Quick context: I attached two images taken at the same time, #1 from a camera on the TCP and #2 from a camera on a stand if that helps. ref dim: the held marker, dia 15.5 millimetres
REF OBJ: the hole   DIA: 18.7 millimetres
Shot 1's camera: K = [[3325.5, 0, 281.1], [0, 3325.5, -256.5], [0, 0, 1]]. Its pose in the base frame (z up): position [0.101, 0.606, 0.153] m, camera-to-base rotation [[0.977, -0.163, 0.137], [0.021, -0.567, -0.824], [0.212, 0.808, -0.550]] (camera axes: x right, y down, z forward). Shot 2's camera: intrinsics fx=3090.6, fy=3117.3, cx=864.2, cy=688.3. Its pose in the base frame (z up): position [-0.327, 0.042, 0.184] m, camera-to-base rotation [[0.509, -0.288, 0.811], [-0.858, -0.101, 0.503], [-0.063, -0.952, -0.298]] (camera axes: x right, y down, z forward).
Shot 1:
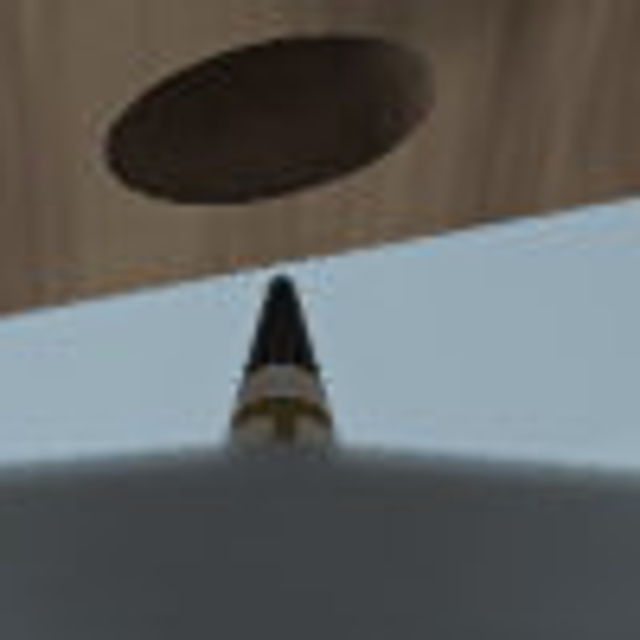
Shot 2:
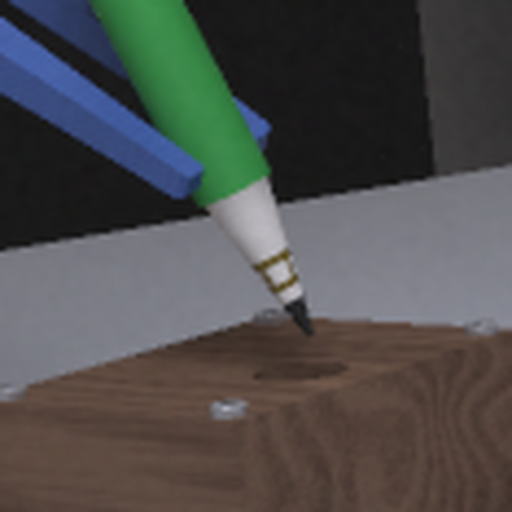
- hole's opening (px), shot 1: (271, 122)
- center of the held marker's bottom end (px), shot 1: (281, 285)
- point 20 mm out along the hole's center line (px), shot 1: (353, 461)
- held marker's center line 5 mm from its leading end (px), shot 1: (281, 355)
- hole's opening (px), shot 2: (300, 371)
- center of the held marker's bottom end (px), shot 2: (310, 335)
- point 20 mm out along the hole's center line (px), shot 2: (288, 268)
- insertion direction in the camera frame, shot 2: [0.06, 0.95, 0.30]
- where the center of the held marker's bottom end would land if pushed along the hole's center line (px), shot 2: (315, 373)
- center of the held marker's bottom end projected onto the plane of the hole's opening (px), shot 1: (252, 164)

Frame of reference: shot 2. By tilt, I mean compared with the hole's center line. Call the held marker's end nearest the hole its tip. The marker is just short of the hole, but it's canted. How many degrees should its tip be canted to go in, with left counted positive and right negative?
+21°

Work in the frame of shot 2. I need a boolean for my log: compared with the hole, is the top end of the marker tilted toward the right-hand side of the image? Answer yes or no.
no

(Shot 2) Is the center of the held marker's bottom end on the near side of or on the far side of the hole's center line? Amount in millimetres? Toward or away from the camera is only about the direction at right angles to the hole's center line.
4 mm to the near side

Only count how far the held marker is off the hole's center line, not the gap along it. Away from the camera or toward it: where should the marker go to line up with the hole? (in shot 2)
Away from it

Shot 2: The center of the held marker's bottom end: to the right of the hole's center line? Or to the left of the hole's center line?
right

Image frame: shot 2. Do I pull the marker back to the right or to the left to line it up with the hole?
left
